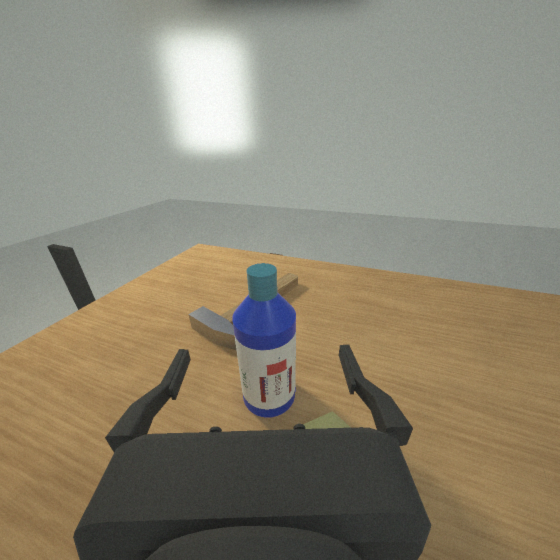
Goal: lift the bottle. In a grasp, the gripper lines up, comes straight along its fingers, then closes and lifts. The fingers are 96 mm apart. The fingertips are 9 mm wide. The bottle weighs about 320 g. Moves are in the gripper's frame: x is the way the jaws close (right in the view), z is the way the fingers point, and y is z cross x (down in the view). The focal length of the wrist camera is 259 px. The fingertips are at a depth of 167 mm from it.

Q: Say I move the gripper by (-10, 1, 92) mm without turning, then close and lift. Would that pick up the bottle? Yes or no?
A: Yes

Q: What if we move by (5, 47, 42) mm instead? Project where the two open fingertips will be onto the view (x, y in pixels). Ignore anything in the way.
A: (219, 358) and (328, 354)

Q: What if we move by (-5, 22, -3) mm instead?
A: (187, 381) and (330, 377)

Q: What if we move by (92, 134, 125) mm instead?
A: (306, 356) and (379, 354)

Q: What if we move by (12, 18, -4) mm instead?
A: (212, 378) and (356, 374)
